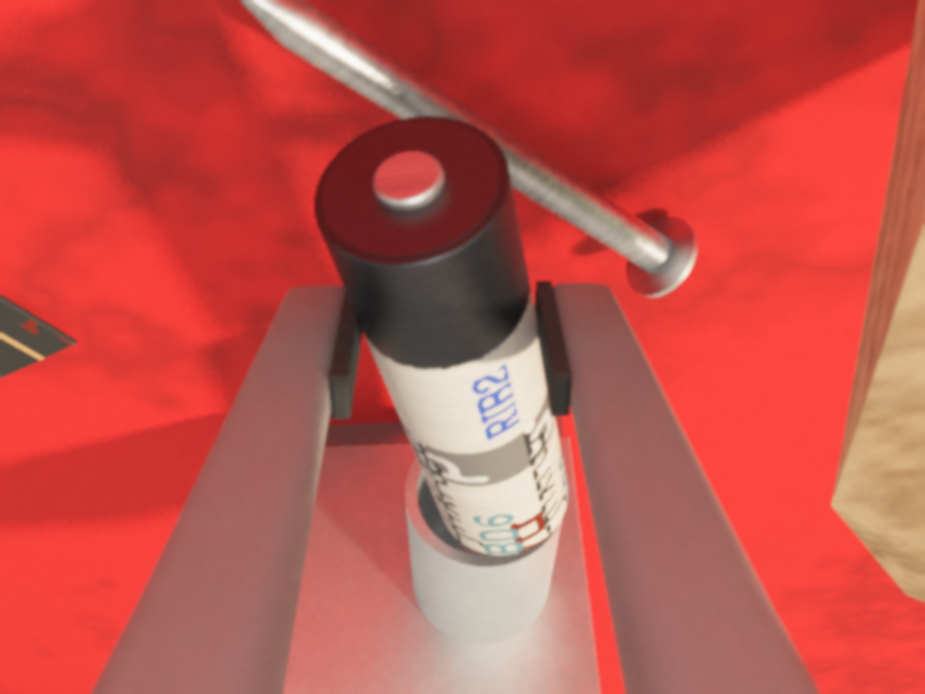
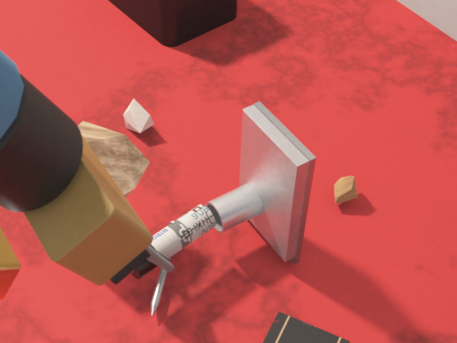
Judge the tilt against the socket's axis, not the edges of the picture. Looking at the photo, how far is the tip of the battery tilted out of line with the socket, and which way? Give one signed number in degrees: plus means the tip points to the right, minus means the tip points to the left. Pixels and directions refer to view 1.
9.5°

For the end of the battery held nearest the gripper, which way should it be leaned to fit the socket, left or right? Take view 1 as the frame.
right

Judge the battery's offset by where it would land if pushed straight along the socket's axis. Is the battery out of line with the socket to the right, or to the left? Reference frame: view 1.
right

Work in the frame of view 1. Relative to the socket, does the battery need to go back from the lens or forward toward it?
Back from the lens, 2.7 mm.

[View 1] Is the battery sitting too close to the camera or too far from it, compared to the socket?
Too close

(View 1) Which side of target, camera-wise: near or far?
Near.
